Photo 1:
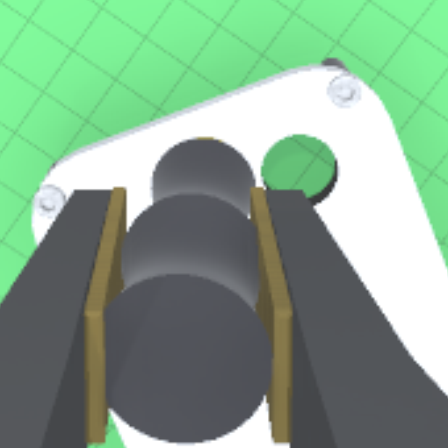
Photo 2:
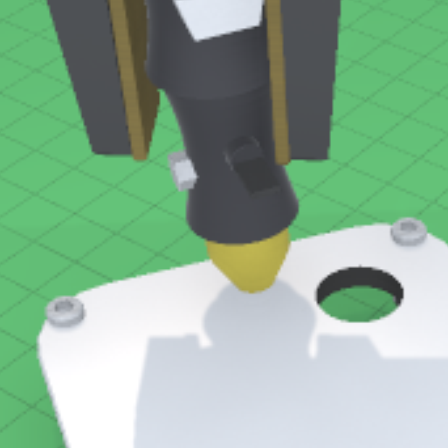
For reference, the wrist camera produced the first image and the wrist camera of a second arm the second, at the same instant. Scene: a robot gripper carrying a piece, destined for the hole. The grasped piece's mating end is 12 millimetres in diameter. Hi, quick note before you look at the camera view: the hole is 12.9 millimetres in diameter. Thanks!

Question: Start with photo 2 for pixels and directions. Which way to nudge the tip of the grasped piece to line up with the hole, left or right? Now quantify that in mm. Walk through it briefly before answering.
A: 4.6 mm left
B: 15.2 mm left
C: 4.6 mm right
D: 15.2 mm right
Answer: Tip at (254, 280), hole at (359, 294)
Gap along the axis ≈ 0.6 mm
Pushed straight in, it lands at (255, 283)
Its miss has a component of 103.2 px left
Scale that way ≈ 6.81 px/mm
Offset = 103.2 / 6.81 = 15.2 mm
Final answer: D
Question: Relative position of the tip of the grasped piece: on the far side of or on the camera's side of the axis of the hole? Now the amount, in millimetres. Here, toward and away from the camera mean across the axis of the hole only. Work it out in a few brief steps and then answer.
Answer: Photo 2: tip at (254, 280), hole at (359, 294)
Photo 1: tip at (207, 159), hole at (299, 171)
Let g be the gap along the axis, d the offset away from photo 2's camera, and s the offset to the right in photo 2
s ≈ -15.1 mm
In photo 2 it looks 2.5 mm out along the axis: 0.78 g + 0.62 d + 0.03 s = 2.5
In photo 1 it looks -6.1 mm out along the axis: 0.38 g - 0.91 d + 0.18 s = -6.1
Solving: g = 0.6 mm, d = 4.0 mm
Final answer: Far side, 4.0 mm
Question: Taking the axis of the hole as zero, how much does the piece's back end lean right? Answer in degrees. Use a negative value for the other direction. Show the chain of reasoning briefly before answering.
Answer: Tip at (254, 280)
30 mm back along its center line: (222, 96)
If it were straight, that would be at (234, 96)
The difference has a component of 11.6 px left
At about 7.68 px/mm, that's 11.6 / 7.68 = 1.5 mm
Its back end leans asin(1.5 / 30) = 3° that way, so its tip points right
Final answer: -3
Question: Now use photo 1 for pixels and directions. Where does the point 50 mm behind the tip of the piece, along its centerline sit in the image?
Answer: (184, 333)
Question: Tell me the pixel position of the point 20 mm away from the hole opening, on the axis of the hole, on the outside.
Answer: (316, 225)
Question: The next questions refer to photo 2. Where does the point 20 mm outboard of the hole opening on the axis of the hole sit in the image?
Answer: (354, 177)
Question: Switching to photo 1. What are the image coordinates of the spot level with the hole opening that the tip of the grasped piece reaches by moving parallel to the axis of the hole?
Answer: (207, 157)
